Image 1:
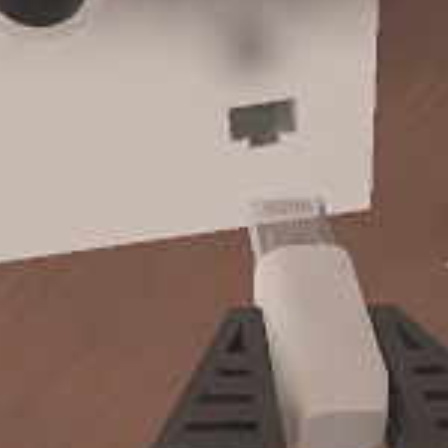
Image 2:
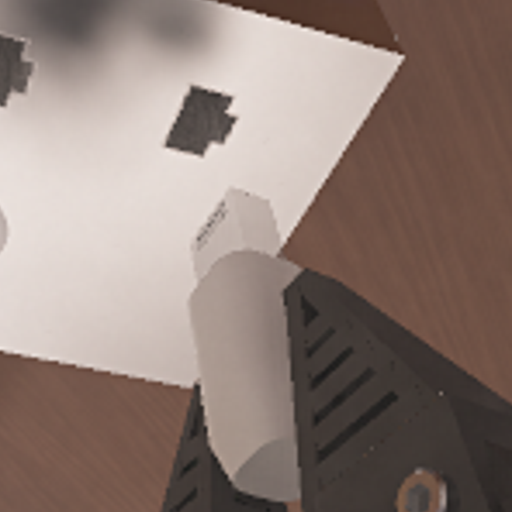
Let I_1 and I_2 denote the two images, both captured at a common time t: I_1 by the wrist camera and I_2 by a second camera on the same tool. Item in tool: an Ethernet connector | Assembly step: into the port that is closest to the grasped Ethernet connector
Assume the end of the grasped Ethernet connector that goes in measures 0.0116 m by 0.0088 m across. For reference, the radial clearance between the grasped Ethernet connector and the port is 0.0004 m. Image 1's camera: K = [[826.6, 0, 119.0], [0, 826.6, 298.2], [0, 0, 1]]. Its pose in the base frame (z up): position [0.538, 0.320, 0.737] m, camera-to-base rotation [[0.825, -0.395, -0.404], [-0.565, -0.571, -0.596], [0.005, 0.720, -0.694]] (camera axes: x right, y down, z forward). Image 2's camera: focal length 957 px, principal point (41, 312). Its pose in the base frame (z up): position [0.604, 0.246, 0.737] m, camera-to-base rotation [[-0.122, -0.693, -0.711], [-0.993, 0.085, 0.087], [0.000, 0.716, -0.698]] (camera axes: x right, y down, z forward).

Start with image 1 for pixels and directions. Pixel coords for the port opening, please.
(262, 120)
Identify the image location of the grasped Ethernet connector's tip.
(284, 213)
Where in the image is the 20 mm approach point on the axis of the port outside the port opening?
(277, 186)
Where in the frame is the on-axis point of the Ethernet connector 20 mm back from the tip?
(306, 298)
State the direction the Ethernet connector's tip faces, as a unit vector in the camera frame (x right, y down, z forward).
[-0.03, -0.72, 0.70]
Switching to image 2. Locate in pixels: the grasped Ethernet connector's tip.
(228, 221)
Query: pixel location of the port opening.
(197, 122)
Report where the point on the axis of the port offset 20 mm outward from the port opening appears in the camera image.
(212, 198)
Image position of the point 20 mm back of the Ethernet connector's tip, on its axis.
(250, 316)
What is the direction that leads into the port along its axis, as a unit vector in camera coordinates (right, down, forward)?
[0.00, -0.72, 0.70]
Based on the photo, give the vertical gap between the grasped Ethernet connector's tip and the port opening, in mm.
25
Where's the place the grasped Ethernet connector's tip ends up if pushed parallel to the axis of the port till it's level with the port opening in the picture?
(207, 122)
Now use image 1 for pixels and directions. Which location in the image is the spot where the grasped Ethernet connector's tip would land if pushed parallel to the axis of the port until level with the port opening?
(265, 126)
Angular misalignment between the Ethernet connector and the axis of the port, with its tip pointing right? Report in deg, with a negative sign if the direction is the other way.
-1
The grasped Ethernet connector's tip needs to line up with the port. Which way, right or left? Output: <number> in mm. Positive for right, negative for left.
0
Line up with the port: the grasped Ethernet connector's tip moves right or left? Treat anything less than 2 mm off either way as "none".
none
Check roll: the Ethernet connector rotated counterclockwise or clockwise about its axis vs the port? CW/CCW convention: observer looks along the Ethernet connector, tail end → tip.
Clockwise
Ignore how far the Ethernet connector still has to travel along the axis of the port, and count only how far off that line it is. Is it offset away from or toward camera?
Away
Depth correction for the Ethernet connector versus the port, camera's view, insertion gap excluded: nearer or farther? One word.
nearer
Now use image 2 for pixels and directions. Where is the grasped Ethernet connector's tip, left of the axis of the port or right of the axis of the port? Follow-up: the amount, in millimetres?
2 mm right
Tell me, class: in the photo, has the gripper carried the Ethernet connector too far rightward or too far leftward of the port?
It has carried it too far rightward.
